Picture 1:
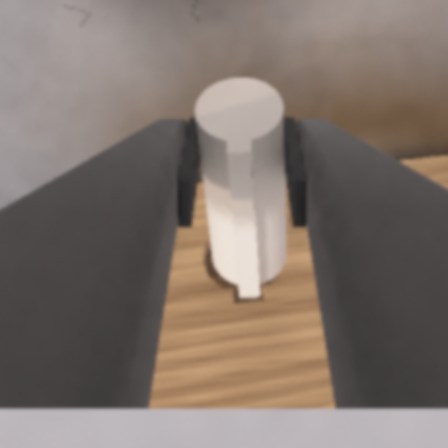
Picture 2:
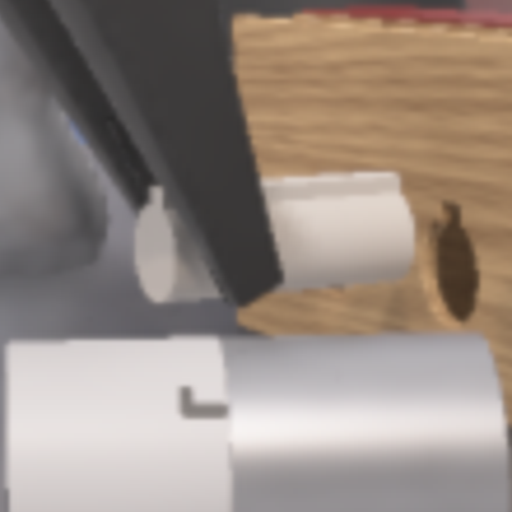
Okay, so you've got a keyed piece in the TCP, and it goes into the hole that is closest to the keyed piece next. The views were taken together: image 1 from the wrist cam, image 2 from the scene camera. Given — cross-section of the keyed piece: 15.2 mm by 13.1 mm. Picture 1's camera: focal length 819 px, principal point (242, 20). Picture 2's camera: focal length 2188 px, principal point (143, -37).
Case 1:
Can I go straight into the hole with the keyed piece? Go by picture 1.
Not yet. Twist the keyed piece 6.9° counterclockwise, as seen from its tail end. Move the keyed piece 1.1 mm left and 5.8 mm away from the camera. Then push it straight in.
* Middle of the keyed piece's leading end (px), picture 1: (249, 252)
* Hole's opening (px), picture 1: (243, 255)
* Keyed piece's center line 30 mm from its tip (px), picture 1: (241, 137)
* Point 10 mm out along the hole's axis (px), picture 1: (242, 222)
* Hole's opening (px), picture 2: (449, 272)
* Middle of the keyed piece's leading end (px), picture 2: (390, 234)
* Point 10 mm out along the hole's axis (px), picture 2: (387, 277)
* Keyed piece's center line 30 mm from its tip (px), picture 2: (197, 249)
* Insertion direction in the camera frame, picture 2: [0.92, -0.02, 0.39]
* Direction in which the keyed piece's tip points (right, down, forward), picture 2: [0.91, -0.02, 0.41]
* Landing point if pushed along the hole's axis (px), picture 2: (447, 229)
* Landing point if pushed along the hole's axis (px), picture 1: (250, 282)
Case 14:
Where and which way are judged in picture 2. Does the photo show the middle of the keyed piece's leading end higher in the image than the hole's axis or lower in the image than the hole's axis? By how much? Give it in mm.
Higher, 5.9 mm
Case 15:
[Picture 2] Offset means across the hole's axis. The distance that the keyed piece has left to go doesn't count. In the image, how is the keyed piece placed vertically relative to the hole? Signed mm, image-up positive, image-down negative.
+5.9 mm
